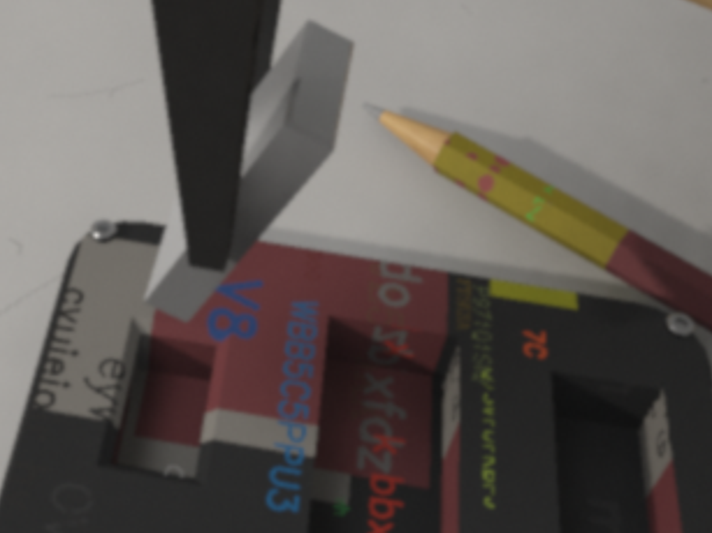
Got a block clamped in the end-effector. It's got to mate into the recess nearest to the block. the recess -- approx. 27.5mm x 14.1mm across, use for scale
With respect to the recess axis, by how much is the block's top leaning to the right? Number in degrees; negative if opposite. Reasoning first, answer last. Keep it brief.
Tip at (178,261)
30 mm back along its center line: (270,145)
If it were straight, that would be at (192,117)
The difference has a component of 80.5 px to the right
At about 7.53 px/mm, that's 80.5 / 7.53 = 10.7 mm
Its top leans asin(10.7 / 30) = 21° that way, so its tip points to the left
Answer: 21
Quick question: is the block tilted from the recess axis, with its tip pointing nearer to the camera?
No
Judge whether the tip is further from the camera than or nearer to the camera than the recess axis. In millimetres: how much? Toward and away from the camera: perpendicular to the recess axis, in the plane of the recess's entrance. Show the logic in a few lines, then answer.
Tip at (178,261), recess at (166,396)
Gap along the axis ≈ 38.3 mm
Pushed straight in, it lands at (164,404)
Its miss has a component of 8.1 px nearer to the camera
Scale that way ≈ 4.94 px/mm
Offset = 8.1 / 4.94 = 1.6 mm
Answer: Nearer, 1.6 mm
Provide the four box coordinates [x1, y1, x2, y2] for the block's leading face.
[147, 207, 208, 319]
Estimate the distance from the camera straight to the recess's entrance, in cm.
22.2 cm
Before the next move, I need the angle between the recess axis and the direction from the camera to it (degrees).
34 degrees
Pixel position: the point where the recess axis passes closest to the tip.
(180,253)
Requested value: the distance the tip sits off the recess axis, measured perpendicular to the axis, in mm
1.6 mm
